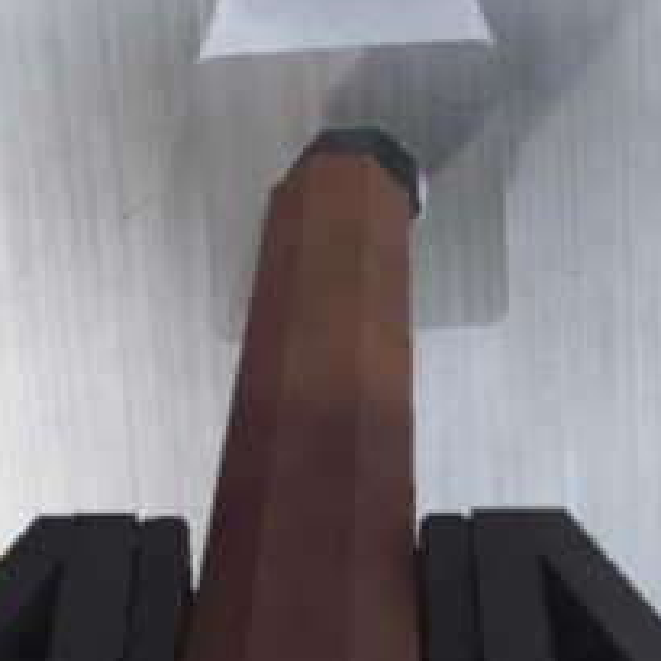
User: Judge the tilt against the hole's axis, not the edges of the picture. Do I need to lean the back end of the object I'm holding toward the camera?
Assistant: Yes.
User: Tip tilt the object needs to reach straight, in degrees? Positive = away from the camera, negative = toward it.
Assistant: +5°
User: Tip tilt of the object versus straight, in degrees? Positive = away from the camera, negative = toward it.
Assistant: -5°
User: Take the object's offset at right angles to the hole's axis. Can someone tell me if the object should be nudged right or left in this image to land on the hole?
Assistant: It should be nudged right.
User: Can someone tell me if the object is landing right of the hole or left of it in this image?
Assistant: It's landing left of it.
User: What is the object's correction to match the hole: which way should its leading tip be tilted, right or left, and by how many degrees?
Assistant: Left, 2 degrees
